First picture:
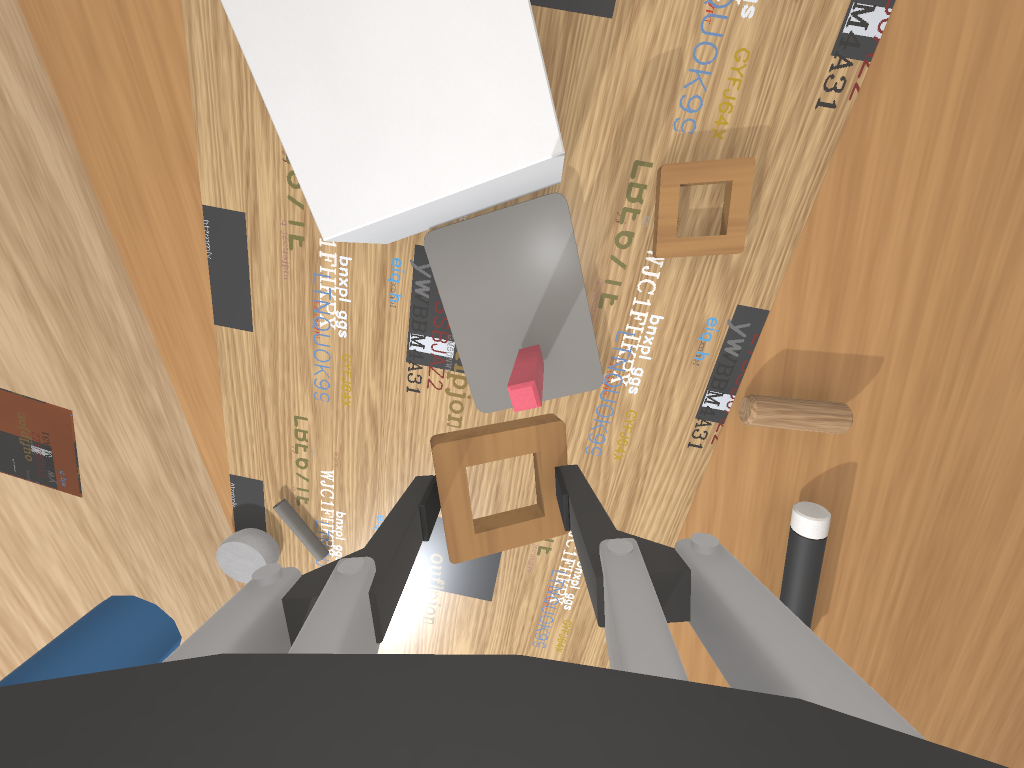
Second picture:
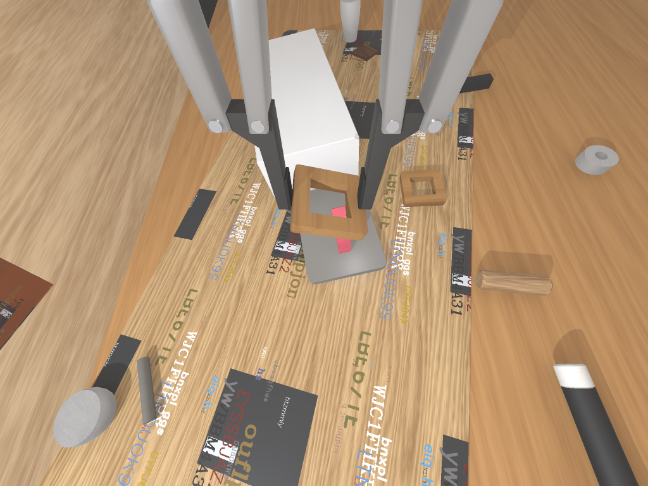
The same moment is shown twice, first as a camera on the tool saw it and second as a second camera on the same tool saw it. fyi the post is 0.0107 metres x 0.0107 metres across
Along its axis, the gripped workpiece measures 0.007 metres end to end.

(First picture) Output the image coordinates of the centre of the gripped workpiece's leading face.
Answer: (501, 481)

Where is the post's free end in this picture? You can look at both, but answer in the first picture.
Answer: (524, 398)

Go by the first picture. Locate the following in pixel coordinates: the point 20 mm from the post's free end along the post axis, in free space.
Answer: (520, 420)

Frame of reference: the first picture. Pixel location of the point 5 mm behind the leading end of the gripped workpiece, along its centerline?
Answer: (505, 489)

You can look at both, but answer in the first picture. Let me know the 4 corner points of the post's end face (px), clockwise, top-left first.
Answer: (511, 390), (531, 386), (536, 405), (516, 409)

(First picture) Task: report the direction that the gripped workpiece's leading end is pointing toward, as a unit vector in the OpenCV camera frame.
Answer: [-0.28, -0.25, 0.93]

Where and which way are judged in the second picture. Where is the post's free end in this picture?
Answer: (340, 212)

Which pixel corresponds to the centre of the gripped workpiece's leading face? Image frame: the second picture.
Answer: (326, 206)

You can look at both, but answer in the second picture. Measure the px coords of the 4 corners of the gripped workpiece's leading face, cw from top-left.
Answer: (293, 173), (357, 184), (362, 241), (289, 232)

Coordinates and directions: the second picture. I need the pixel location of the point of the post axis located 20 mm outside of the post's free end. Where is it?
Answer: (338, 194)

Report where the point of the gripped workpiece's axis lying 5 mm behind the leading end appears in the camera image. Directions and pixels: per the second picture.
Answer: (329, 200)

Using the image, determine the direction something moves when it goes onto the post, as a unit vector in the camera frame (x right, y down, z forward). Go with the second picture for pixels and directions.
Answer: [0.11, 0.41, 0.91]

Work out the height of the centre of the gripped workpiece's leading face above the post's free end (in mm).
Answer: 31.4 mm

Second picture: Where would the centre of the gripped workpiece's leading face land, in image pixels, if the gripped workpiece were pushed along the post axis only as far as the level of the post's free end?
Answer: (331, 232)

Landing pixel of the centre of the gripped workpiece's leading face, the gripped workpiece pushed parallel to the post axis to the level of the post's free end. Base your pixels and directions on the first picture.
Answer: (511, 435)

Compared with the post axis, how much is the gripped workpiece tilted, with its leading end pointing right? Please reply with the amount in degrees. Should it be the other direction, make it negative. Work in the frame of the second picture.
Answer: -22

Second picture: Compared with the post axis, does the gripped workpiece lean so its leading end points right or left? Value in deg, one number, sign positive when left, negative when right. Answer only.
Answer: 22

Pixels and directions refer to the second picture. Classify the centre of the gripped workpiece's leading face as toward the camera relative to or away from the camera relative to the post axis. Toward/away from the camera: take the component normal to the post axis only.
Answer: Toward

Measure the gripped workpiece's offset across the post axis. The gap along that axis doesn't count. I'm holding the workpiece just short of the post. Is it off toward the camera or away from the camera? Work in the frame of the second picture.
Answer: It's off toward the camera.

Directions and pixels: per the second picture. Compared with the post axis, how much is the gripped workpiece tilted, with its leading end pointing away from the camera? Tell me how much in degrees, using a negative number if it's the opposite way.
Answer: -1

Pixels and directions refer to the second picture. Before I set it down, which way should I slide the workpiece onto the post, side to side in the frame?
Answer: Right

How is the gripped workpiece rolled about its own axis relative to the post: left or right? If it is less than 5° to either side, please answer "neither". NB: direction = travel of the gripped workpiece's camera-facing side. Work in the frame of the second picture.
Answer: Left

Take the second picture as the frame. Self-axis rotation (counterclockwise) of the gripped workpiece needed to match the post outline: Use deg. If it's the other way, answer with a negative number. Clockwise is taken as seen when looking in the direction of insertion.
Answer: 11

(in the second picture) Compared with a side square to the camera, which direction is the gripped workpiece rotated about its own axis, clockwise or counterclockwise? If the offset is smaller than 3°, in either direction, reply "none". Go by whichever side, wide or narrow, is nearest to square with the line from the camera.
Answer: Counterclockwise
